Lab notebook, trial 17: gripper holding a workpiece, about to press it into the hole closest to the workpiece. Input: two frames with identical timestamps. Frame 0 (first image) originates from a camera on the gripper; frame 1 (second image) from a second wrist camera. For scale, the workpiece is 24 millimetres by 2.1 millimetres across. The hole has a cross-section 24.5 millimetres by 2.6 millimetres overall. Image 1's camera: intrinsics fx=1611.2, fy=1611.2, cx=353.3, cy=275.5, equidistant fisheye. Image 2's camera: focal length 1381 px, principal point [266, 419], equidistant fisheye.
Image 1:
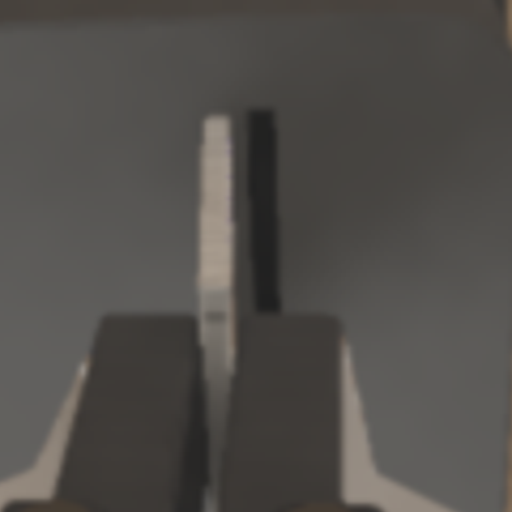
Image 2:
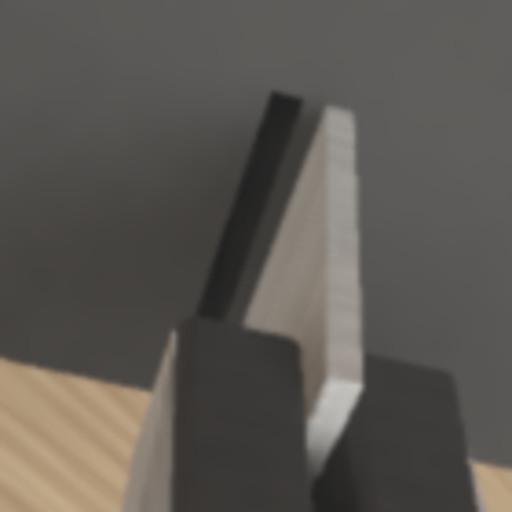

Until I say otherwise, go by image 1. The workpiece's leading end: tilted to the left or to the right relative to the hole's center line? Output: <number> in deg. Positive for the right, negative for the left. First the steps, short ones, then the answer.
Leading end at [220, 241]
30 mm back along its center line: [219, 418]
If it were straight, that would be at [205, 418]
The difference has a component of 14.5 px to the right
At about 13.55 px/mm, that's 14.5 / 13.55 = 1.1 mm
Its tail end leans asin(1.1 / 30) = 2° that way, so its leading end points to the left
Final answer: -2
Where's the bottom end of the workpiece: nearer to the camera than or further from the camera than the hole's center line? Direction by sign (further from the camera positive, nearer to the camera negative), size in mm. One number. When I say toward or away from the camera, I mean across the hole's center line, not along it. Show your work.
Image 1: leading end at [220, 241], hole at [264, 236]
Image 2: leading end at [292, 231], hole at [243, 221]
Let g be the gap along the axis, d the offset away from image 1's camera, and s the offset to the right in image 1
s ≈ -3.9 mm
In image 1 it looks 0.6 mm out along the axis: 0.43 g + 0.9 d + 0.03 s = 0.6
In image 2 it looks 0.7 mm out along the axis: 0.57 g - 0.77 d - 0.28 s = 0.7
Solving: g = 0.2 mm, d = 0.7 mm
Final answer: 0.7
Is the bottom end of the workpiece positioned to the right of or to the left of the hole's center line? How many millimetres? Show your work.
Leading end at [220, 241], hole at [264, 236]
Gap along the axis ≈ 0.2 mm
Pushed straight in, it lands at [220, 240]
Its miss has a component of 43.6 px to the left
Scale that way ≈ 11.09 px/mm
Offset = 43.6 / 11.09 = 3.9 mm
Final answer: Left, 3.9 mm
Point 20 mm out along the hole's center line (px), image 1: [261, 345]
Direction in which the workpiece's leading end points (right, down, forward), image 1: [-0.07, -0.45, 0.89]
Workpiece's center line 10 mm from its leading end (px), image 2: [289, 306]
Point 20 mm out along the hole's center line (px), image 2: [239, 386]
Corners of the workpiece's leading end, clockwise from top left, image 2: [327, 104], [353, 111], [261, 343], [237, 337]
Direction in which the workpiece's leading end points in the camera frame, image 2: [0.03, -0.67, 0.74]
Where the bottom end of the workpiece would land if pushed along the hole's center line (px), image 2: [292, 229]
